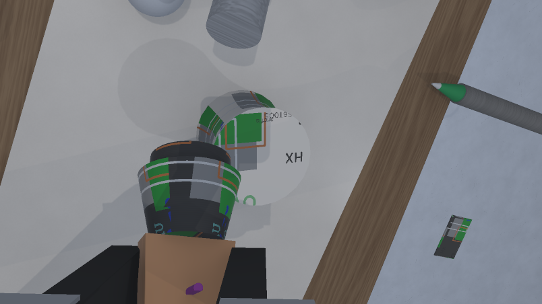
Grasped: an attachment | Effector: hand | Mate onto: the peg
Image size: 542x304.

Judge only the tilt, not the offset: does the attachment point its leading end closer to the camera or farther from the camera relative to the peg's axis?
farther
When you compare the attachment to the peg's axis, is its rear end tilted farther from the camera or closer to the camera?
closer
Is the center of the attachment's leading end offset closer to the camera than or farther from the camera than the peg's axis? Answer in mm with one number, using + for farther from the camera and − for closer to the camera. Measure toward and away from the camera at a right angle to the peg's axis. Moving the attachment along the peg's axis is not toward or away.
3.1
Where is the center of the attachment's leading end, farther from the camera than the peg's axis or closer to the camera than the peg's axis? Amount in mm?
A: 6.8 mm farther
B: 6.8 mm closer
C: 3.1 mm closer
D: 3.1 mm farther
D
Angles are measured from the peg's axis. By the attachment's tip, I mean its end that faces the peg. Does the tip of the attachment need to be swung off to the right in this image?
Yes.
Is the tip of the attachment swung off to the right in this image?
No.
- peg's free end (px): (233, 31)
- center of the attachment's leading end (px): (191, 159)
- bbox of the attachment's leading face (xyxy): [150, 140, 230, 175]
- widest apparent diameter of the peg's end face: 57 px
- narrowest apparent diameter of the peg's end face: 33 px
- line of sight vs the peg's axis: 55°
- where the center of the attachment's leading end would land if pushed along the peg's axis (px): (224, 33)
